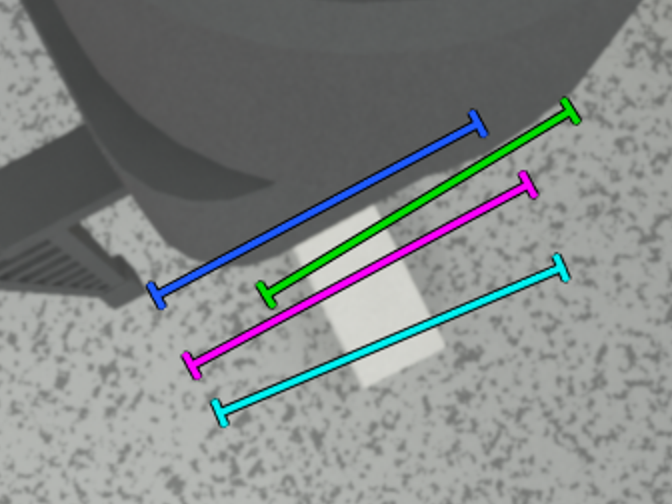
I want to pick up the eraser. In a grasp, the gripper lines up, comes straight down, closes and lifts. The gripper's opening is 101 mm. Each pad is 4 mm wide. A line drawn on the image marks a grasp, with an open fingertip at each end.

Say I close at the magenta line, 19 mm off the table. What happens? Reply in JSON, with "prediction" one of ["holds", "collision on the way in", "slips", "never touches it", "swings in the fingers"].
{"prediction": "never touches it"}
